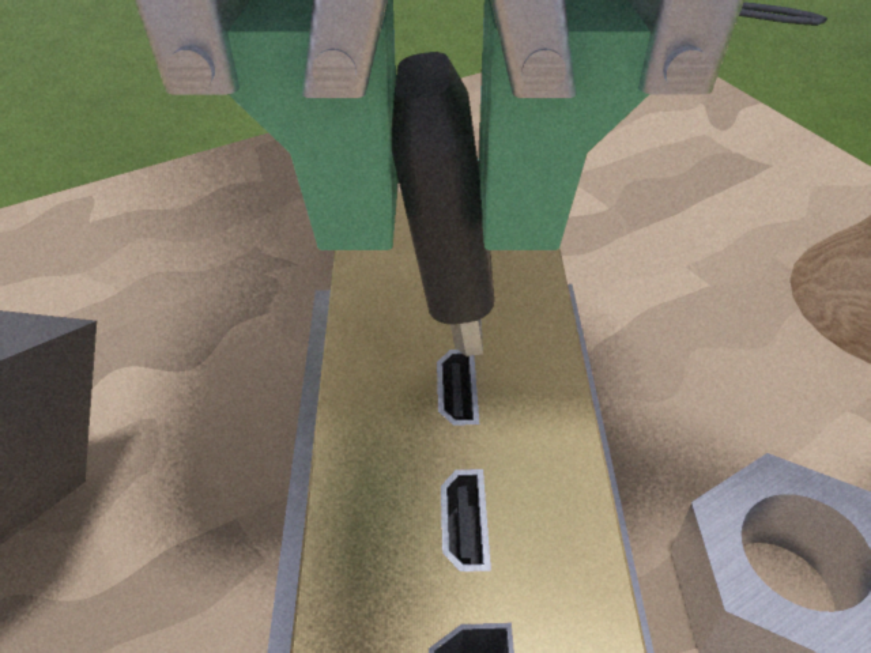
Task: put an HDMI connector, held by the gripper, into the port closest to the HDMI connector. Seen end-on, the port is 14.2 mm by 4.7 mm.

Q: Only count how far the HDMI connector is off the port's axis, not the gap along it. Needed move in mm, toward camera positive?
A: 7.3 mm
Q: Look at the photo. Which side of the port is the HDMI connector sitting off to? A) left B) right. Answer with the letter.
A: B
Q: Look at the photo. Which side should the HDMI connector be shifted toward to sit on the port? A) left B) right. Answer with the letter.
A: A
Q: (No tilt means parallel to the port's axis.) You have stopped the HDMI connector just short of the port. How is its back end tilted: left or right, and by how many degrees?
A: Left, 8°
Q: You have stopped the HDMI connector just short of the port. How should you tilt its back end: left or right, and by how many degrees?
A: Right, 8°
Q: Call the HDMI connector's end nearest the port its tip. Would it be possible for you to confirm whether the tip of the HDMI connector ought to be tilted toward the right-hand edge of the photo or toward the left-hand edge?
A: It ought to be tilted toward the left-hand edge.
